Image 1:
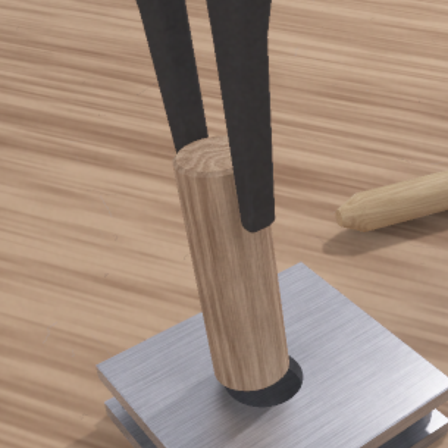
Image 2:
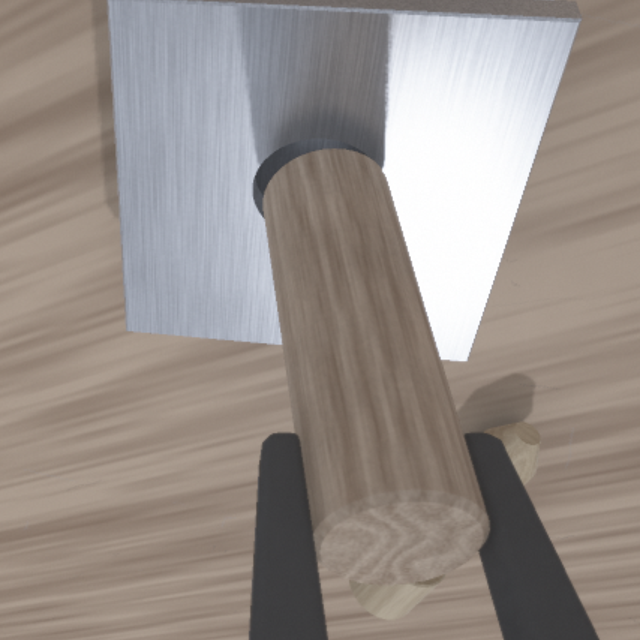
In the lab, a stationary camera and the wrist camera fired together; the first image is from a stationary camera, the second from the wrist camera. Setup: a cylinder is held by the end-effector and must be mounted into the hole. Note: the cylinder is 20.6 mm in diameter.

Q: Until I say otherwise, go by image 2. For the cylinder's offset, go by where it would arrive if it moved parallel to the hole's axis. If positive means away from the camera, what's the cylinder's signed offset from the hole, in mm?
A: -2.8 mm
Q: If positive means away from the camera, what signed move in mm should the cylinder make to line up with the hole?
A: +2.8 mm
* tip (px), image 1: (252, 368)
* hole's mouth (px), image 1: (263, 377)
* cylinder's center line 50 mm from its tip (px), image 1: (225, 208)
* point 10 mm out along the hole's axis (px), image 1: (262, 351)
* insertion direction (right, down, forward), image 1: [0.01, 0.75, 0.66]
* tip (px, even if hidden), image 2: (324, 195)
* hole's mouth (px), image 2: (317, 191)
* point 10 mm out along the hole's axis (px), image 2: (316, 230)
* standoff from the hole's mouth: 4.6 mm
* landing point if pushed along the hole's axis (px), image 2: (325, 178)
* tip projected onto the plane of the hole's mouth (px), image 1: (252, 379)
